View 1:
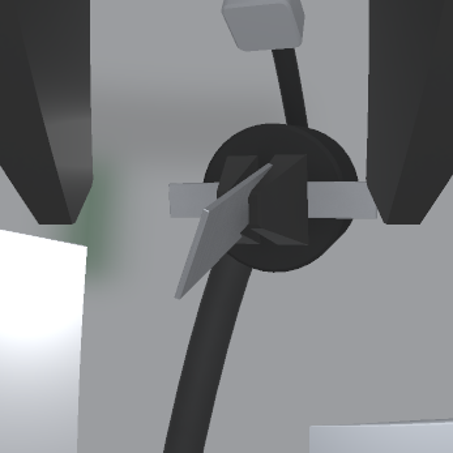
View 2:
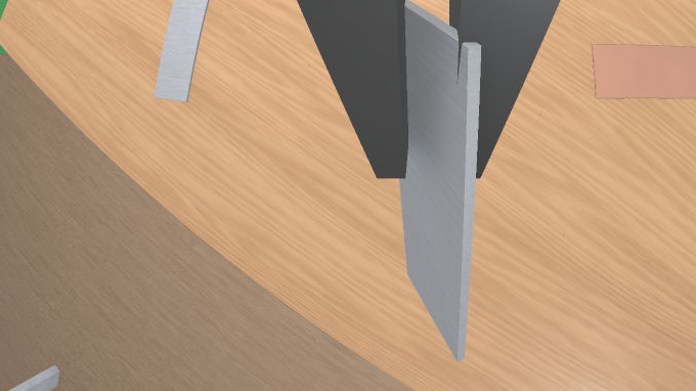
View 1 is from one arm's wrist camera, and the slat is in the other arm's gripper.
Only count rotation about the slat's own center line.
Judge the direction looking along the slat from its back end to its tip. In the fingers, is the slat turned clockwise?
No

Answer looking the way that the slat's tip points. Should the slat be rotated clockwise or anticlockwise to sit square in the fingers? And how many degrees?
Clockwise, 24°

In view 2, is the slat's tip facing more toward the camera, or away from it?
Away

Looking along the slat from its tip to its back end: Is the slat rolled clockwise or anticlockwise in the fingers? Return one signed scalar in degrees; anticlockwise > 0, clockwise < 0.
-24
